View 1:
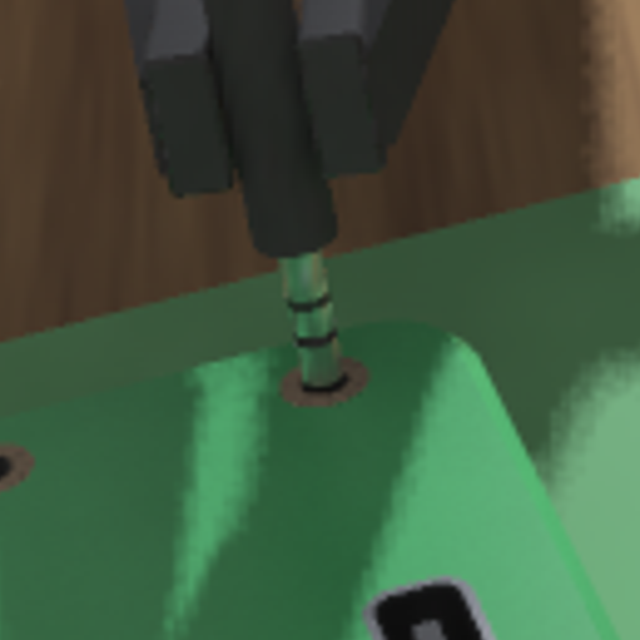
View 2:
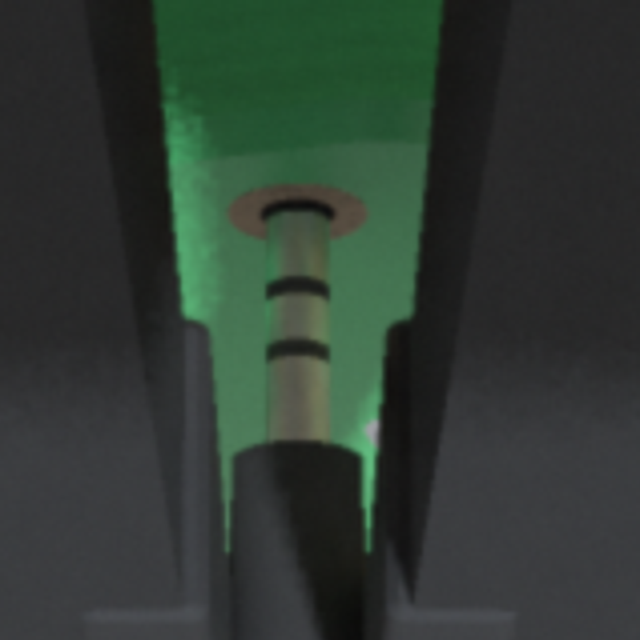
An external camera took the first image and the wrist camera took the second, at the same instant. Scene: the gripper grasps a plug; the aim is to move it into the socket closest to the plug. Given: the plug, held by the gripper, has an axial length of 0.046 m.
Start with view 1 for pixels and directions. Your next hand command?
It's lined up and straight, so guide it straight in.

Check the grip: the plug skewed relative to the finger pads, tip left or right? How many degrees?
0 degrees
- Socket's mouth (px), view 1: (324, 382)
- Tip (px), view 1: (324, 379)
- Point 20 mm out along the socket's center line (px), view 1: (282, 173)
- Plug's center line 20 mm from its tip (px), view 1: (282, 171)
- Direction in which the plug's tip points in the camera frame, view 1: [0.17, 0.89, 0.43]
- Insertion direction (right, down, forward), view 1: [0.17, 0.89, 0.43]
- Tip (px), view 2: (297, 215)
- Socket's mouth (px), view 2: (297, 213)
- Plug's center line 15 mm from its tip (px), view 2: (297, 480)
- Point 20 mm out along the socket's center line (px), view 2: (297, 567)
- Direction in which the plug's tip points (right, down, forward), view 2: [0.00, -0.99, 0.15]
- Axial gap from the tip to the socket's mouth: 0.2 mm
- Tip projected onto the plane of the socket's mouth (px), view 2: (297, 213)
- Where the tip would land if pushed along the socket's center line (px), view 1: (324, 381)

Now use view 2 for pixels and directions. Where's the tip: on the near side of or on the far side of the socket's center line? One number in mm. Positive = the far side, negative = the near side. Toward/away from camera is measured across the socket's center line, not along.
-0.1

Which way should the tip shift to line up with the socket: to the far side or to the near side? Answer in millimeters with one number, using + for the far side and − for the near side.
0.1
